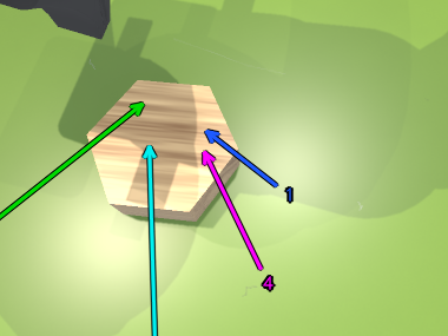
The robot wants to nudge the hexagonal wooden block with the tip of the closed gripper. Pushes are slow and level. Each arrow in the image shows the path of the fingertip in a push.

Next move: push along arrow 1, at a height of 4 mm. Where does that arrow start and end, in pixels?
From (275, 185) to (207, 131)

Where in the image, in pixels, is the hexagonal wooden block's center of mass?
(166, 150)

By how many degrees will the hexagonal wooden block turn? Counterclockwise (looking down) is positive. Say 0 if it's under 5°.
30
